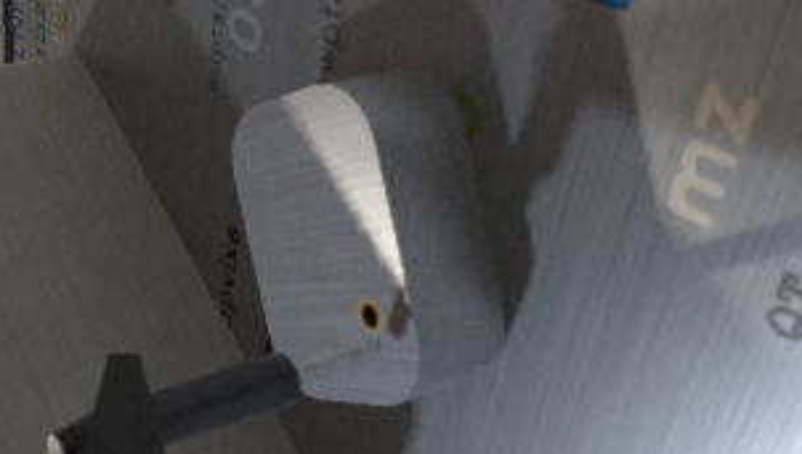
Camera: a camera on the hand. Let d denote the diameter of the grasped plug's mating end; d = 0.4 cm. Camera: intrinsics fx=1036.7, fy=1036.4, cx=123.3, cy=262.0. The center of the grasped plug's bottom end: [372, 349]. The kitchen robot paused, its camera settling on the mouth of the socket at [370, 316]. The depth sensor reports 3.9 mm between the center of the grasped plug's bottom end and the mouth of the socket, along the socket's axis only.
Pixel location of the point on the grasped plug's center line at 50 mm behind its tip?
[105, 437]
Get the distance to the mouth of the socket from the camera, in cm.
18.1 cm
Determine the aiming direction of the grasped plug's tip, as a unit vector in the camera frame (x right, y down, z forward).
[0.88, -0.22, 0.43]
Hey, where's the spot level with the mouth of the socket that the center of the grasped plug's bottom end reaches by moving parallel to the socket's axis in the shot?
[390, 343]
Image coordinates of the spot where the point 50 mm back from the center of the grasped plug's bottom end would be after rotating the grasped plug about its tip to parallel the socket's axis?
[105, 437]
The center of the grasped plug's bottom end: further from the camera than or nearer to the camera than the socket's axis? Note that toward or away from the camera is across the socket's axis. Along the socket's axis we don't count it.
Nearer
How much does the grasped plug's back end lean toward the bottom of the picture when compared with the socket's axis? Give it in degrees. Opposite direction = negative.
0.0
